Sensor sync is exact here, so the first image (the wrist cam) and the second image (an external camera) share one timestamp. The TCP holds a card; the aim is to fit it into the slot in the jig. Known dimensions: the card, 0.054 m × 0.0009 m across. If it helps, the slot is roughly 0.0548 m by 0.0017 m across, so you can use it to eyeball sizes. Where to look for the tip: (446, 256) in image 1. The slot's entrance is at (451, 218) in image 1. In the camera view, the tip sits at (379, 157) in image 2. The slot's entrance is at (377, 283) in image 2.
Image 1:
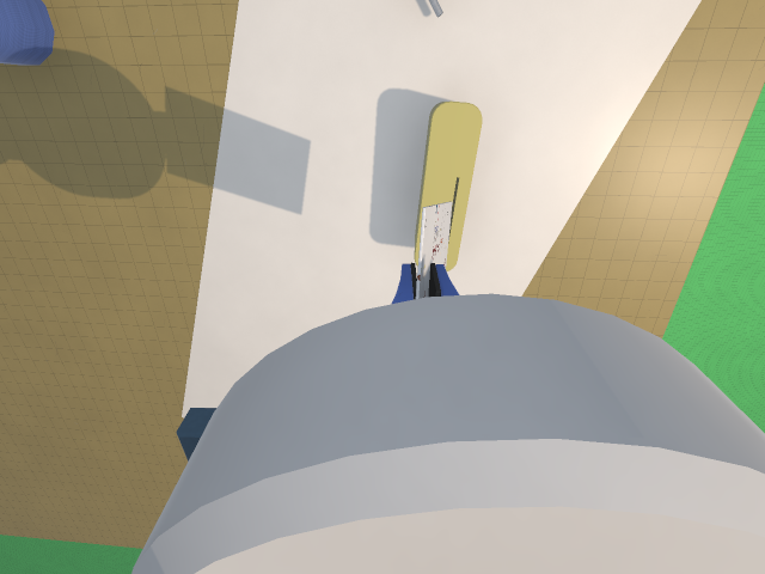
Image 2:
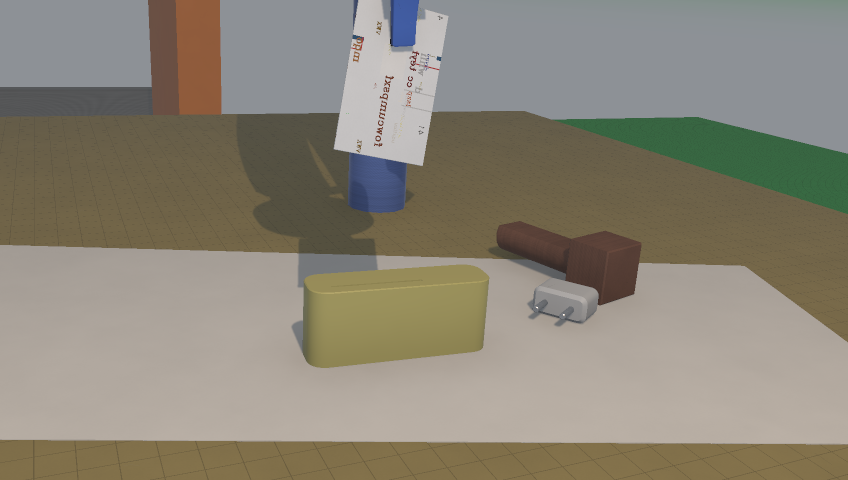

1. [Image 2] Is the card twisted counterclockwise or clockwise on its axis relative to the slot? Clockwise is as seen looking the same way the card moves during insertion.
counterclockwise
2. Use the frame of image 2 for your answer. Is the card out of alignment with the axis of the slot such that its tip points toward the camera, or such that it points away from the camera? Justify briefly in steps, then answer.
If it were straight, the card would be seen about 78° from end-on
It's seen about 92° from end-on
Its tail end leans 92 - 78 = 14° away from the camera, so its tip points toward the camera
Answer: toward
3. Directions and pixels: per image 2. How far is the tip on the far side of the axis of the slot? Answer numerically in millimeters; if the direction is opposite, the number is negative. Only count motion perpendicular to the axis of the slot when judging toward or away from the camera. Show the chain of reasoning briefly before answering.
Image 2: tip at (379, 157), slot at (377, 283)
Image 1: tip at (446, 256), slot at (451, 218)
Let g be the gap along the axis, d the offset away from image 2's camera, and s the offset to the right in image 2
s ≈ -2.3 mm
In image 2 it looks 69.8 mm out along the axis: 0.93 g + 0.36 d = 69.8
In image 1 it looks 17.1 mm out along the axis: 0.29 g - 0.64 d - 0.71 s = 17.1
Solving: g = 71.8 mm, d = 8.4 mm
Answer: 8.4
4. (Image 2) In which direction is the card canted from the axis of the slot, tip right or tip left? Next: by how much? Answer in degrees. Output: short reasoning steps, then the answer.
Tip at (379, 157)
50 mm back along its center line: (394, 68)
If it were straight, that would be at (383, 67)
The difference has a component of 11.3 px right
At about 1.83 px/mm, that's 11.3 / 1.83 = 6.2 mm
Its tail end leans asin(6.2 / 50) = 7° that way, so its tip points left
Answer: left, 7°
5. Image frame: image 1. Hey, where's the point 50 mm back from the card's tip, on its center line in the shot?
(433, 276)
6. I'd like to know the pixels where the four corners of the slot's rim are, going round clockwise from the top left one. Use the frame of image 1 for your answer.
(456, 178), (459, 178), (446, 255), (444, 255)
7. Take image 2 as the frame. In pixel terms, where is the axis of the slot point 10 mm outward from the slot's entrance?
(378, 266)
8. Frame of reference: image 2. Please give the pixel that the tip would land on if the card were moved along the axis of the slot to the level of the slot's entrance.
(373, 278)
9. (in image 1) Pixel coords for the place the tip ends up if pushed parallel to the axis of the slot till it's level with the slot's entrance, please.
(439, 217)
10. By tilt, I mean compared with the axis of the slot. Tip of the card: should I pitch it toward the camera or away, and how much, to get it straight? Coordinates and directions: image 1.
Toward, 14°
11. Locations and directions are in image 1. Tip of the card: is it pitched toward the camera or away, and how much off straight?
Away, 14°
